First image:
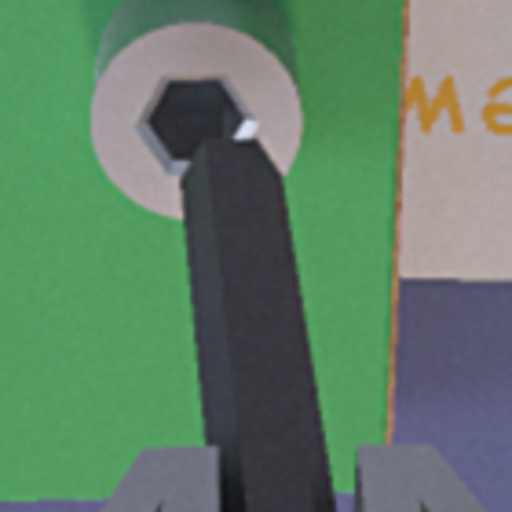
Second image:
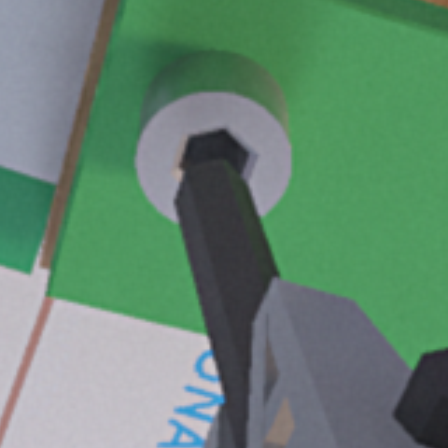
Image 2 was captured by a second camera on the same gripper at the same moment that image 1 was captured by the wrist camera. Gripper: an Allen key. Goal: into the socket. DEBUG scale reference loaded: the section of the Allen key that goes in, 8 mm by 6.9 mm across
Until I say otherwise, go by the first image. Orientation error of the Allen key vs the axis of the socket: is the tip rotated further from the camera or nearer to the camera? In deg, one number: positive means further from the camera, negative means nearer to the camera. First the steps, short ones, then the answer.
If it were straight, the Allen key would be seen about 28° from end-on
It's seen about 36° from end-on
Its rear end leans 36 - 28 = 8° further from the camera, so its tip points nearer to the camera
=> -8

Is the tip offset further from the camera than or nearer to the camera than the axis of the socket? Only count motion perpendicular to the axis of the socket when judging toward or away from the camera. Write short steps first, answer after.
The first image: tip at (230, 173), socket at (196, 125)
The second image: tip at (209, 189), socket at (214, 164)
Let g be the gap along the axis, d the offset away from the first image's camera, and s the offset to the right in the first image
s ≈ 2.7 mm
In the first image it looks 3.5 mm out along the axis: 0.44 g + 0.9 d - 0.02 s = 3.5
In the second image it looks -0.4 mm across the axis (right is positive): 0.95 d + 0.32 s = -0.4
Solving: g = 10.8 mm, d = -1.3 mm
=> Nearer
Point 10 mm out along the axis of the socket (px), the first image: (195, 184)
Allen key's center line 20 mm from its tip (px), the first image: (252, 345)
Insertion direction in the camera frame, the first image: [0.00, -0.66, 0.75]
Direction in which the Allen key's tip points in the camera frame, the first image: [-0.07, -0.75, 0.65]
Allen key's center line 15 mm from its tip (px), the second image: (232, 266)
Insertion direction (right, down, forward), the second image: [0.00, -0.66, 0.75]
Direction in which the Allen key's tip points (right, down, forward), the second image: [-0.15, -0.63, 0.76]
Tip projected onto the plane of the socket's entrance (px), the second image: (210, 139)
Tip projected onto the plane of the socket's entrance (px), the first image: (229, 109)

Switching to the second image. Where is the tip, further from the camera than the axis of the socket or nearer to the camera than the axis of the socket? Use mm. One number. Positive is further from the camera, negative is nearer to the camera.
-3.0

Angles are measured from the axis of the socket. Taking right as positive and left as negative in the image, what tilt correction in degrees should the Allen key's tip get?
9°

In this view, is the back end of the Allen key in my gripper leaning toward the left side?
No
